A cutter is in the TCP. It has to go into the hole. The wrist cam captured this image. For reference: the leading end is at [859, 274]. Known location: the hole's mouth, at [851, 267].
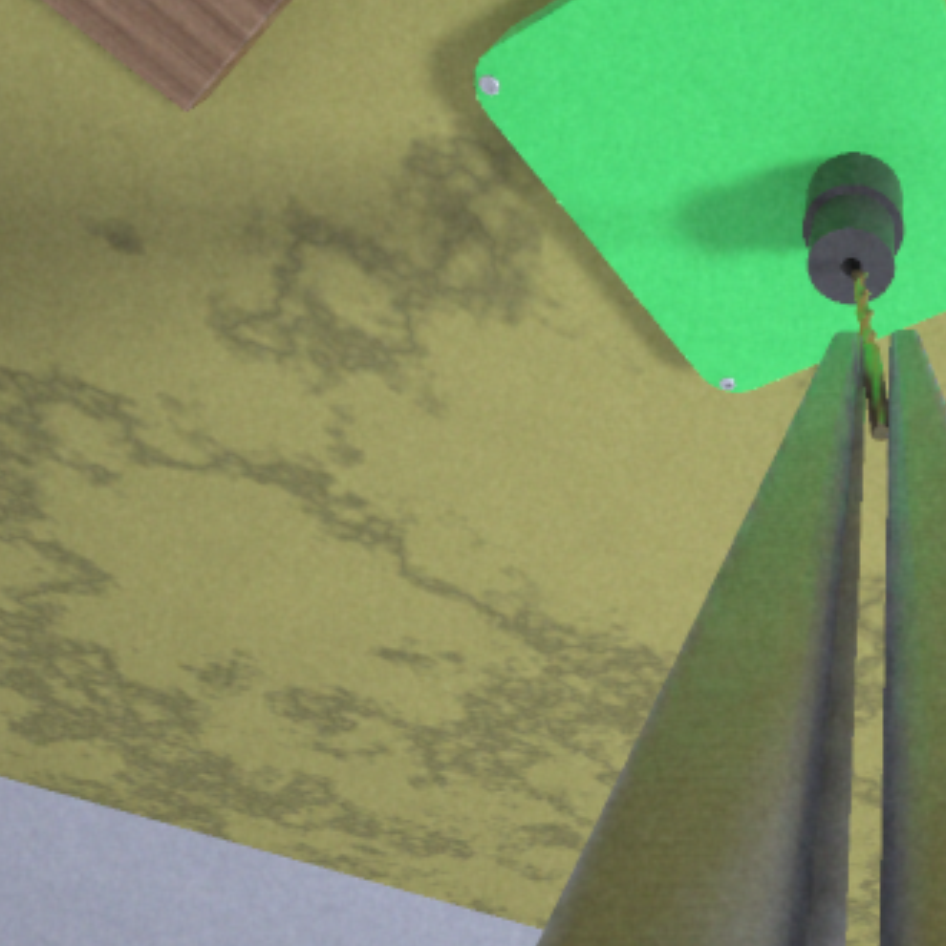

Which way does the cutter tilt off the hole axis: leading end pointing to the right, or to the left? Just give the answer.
Left
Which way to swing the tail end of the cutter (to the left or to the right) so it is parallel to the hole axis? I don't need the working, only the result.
Left
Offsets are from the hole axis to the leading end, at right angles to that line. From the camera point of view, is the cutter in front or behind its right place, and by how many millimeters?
In front, 1.4 mm
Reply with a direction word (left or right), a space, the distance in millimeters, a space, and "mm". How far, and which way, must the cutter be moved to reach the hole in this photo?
left 1.8 mm
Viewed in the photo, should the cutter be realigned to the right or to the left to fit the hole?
Left
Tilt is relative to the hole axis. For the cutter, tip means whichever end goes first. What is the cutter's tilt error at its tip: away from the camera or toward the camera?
The tip is off by 7° away from the camera.
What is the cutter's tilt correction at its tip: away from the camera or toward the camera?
The tip needs 7° toward the camera.
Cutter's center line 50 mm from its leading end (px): [879, 412]
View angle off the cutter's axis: 25°
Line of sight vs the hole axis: 31°
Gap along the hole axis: 4.5 mm
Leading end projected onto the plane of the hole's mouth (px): [860, 262]
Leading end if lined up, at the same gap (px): [850, 279]
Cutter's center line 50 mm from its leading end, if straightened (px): [852, 444]
